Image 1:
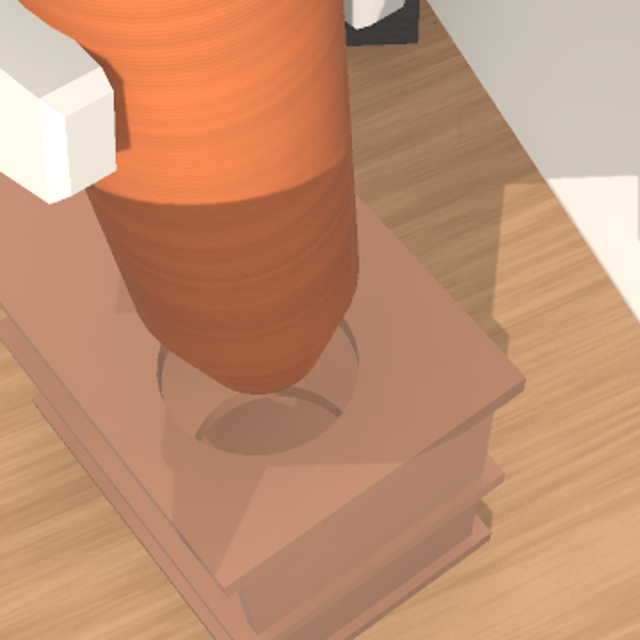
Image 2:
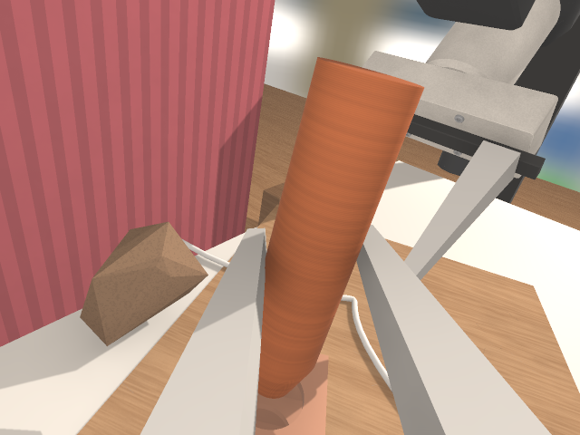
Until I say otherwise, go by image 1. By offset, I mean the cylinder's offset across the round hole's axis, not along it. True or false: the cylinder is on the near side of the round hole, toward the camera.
True
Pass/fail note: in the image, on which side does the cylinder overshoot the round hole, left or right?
Right
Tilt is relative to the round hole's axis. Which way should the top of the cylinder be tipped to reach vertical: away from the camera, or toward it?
away
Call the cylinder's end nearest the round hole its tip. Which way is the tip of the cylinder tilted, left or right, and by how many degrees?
Right, 2 degrees
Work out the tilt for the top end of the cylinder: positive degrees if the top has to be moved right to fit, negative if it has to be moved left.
+2°
